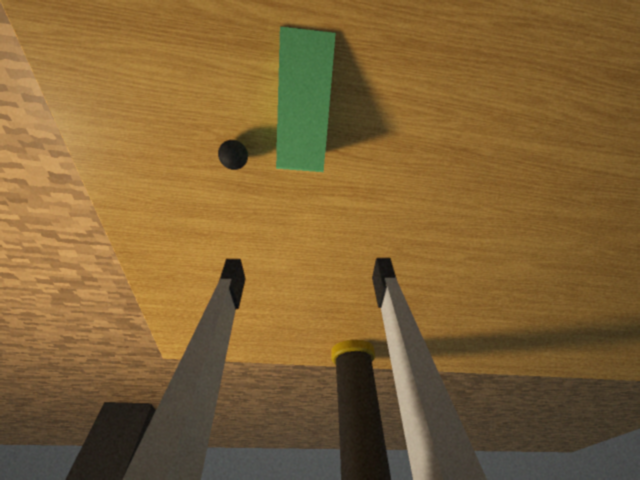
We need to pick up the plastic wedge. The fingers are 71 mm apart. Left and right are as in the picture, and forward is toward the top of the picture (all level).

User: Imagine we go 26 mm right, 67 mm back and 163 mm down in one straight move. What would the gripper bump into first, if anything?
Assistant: Nothing
